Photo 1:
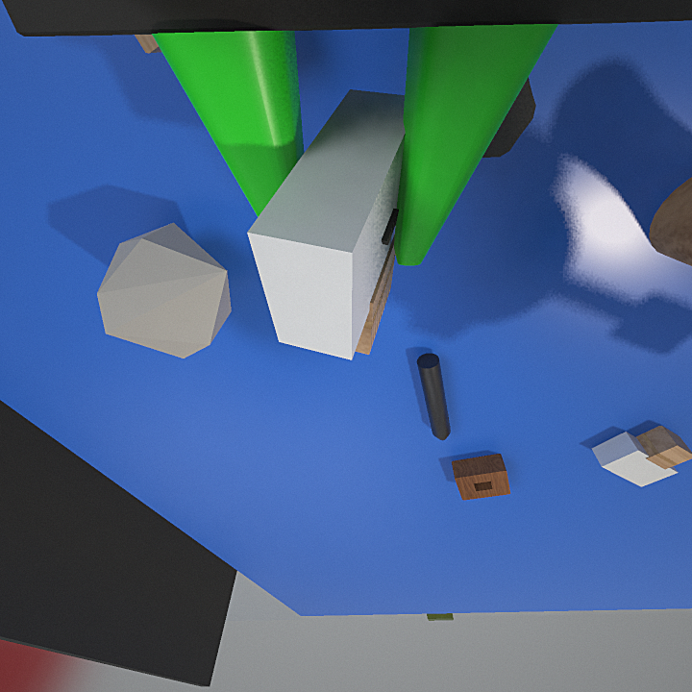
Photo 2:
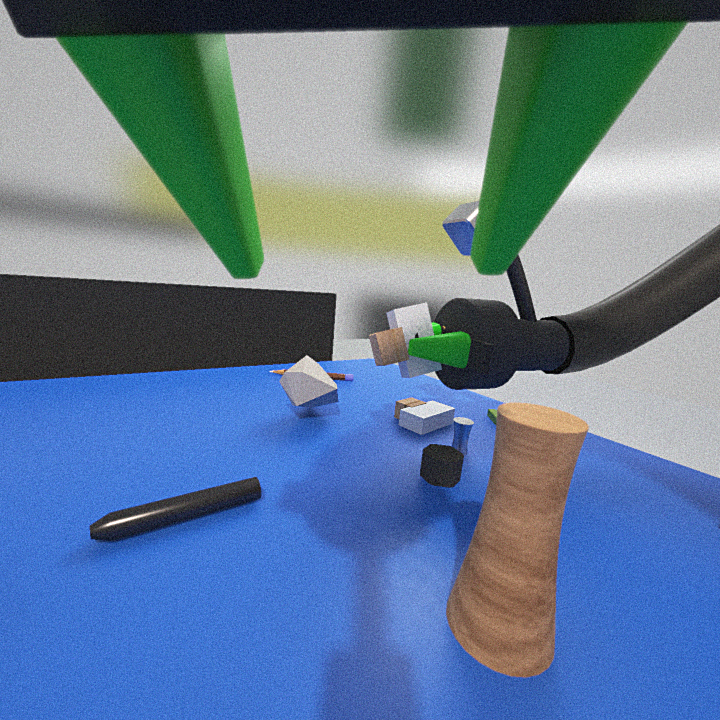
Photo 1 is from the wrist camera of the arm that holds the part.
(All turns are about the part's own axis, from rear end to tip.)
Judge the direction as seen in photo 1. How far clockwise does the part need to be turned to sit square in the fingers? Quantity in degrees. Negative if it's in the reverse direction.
-17
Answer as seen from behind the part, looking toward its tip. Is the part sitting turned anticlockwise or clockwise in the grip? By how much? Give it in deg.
17 degrees clockwise
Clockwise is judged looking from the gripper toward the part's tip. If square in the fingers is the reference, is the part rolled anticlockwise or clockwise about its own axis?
Clockwise
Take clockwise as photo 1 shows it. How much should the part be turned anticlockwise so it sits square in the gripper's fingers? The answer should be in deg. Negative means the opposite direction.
17
